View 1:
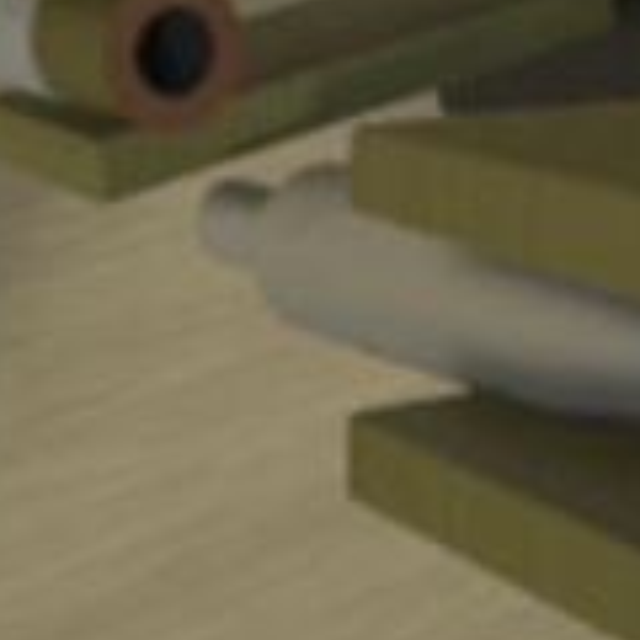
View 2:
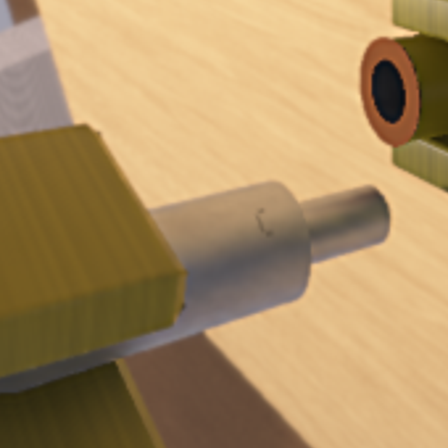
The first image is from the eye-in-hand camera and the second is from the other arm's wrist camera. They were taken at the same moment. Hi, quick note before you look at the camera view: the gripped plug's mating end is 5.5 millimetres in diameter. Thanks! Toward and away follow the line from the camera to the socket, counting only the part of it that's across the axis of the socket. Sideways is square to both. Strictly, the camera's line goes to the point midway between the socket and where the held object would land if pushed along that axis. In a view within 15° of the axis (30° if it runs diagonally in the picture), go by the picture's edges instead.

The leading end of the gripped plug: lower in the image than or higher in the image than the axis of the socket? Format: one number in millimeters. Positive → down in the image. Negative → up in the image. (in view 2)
11

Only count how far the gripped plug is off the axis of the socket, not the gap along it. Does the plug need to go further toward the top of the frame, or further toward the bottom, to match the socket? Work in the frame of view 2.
Further toward the top

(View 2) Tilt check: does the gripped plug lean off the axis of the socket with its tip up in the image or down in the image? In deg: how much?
1° up

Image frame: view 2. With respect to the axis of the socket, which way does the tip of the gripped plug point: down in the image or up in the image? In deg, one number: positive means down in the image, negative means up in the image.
-1

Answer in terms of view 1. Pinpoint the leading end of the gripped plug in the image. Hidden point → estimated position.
(224, 219)

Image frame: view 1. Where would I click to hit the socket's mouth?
(175, 52)

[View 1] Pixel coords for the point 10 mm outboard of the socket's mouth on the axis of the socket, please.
(253, 68)

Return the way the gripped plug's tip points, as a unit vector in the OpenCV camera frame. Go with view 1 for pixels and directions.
[-0.56, 0.01, 0.83]

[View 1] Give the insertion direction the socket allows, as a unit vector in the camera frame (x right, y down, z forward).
[-0.51, 0.00, 0.86]

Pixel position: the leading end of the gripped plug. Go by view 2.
(379, 212)

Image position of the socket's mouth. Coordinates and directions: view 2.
(388, 91)

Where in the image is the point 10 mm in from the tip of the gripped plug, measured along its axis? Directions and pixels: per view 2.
(290, 237)

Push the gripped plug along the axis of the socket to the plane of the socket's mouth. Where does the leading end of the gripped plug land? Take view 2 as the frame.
(391, 209)

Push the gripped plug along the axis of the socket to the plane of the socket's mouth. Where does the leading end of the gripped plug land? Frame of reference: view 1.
(214, 215)

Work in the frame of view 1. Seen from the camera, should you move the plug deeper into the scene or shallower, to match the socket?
Shallower
